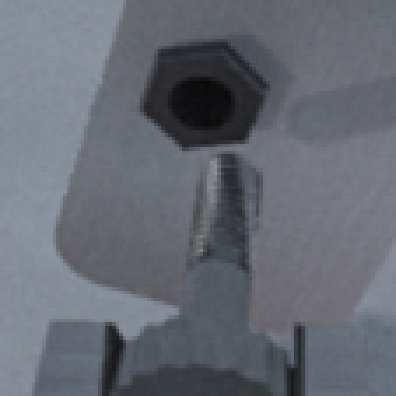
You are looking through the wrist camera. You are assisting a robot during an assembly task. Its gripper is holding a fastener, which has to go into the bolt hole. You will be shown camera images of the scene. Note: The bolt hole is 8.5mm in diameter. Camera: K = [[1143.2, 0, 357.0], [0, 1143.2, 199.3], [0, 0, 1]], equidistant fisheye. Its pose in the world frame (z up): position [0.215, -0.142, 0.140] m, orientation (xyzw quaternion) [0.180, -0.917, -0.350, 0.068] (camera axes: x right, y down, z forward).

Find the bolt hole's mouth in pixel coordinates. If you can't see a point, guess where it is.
(202, 103)
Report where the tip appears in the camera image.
(231, 175)
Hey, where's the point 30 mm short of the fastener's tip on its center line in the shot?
(208, 358)
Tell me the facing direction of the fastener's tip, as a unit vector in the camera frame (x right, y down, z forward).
[0.00, -0.67, 0.75]
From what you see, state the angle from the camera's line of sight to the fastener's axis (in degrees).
41°
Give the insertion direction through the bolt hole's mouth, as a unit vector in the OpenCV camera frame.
[0.00, -0.67, 0.75]
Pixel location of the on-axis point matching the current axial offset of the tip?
(198, 124)
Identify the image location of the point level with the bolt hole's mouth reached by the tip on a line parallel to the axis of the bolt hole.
(234, 154)
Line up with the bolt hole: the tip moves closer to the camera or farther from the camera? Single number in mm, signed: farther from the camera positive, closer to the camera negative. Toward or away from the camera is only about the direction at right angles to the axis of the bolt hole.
-7.2
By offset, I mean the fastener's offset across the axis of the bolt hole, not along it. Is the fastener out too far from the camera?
Yes
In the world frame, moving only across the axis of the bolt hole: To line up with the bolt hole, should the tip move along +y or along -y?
-y
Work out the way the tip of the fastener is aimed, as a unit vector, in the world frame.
[0.00, 0.00, -1.00]
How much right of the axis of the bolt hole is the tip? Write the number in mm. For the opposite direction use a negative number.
4.9
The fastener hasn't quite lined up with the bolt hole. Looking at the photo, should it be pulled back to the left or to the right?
It should be pulled back to the left.
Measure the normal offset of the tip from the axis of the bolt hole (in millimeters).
8.8 mm
